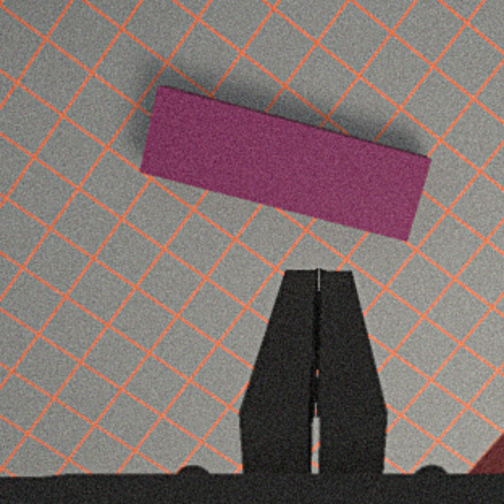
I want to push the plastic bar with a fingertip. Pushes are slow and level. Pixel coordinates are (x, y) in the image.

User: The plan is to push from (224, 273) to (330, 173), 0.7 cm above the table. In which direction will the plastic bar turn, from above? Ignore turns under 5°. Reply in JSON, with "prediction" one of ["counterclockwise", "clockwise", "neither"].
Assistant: {"prediction": "counterclockwise"}
